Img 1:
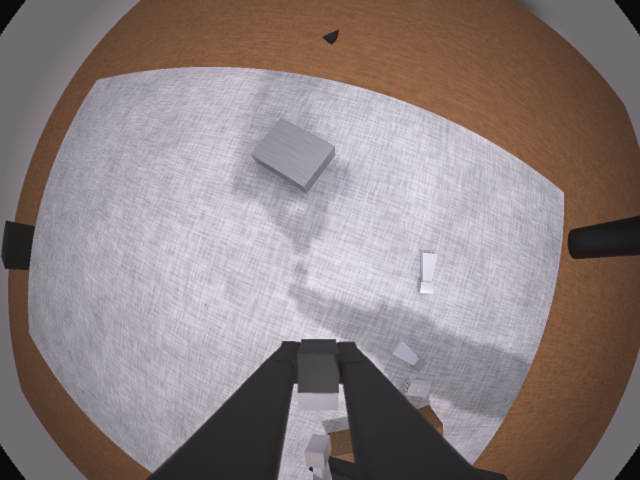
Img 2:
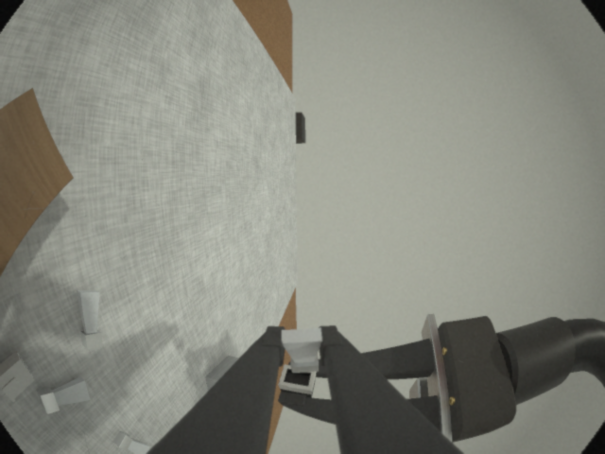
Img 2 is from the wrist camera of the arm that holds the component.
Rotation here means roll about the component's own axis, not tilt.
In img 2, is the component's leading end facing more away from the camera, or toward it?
away
